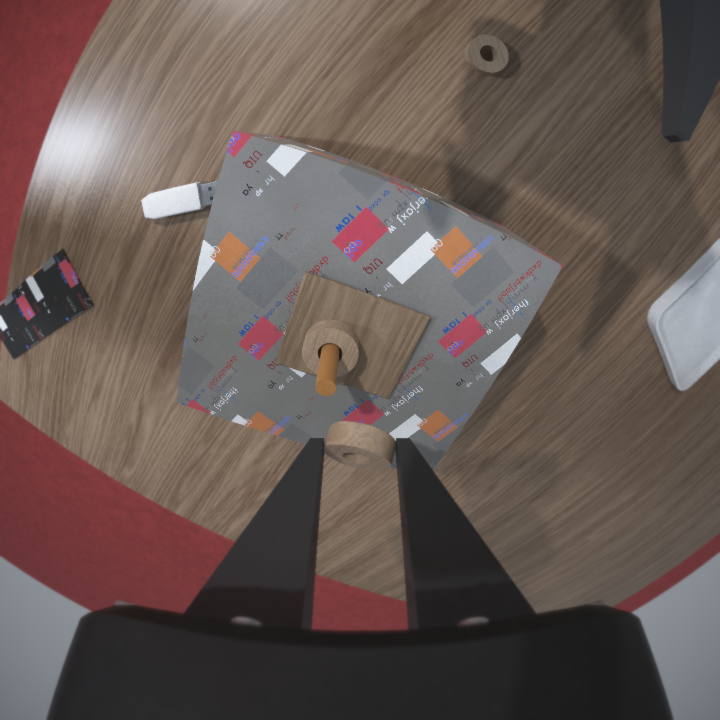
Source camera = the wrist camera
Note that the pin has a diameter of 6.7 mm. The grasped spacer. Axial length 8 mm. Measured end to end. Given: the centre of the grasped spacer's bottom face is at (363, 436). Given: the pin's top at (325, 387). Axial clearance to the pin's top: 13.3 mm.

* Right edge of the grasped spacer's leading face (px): (396, 444)
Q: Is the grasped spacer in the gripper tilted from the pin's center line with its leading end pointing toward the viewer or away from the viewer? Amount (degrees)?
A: 28° toward
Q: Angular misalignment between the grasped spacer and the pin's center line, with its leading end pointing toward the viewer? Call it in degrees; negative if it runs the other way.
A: 28
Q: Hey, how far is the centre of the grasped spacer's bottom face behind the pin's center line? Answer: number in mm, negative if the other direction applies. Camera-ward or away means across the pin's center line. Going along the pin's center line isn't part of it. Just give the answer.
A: 8
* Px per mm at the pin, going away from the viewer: 2.5
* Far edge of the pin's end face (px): (325, 396)
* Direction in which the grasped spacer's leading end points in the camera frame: [0.25, -0.82, 0.51]
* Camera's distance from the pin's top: 12.5 cm
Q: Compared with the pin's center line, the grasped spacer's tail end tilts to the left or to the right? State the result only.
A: Left
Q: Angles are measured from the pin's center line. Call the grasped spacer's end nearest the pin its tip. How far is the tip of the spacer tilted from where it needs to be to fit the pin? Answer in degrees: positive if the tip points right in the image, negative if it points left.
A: +13°
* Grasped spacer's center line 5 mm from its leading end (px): (359, 451)
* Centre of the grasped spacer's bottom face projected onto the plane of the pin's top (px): (362, 409)
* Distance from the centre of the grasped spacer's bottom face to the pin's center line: 15 mm
